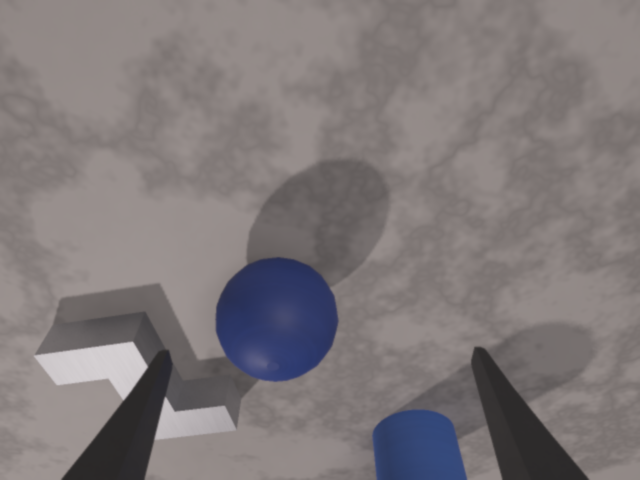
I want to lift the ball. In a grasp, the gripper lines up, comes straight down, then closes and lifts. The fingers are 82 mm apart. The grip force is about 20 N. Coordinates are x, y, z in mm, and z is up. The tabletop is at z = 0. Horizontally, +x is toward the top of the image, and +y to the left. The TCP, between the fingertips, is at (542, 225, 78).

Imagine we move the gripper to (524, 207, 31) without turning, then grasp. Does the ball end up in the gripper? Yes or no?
No
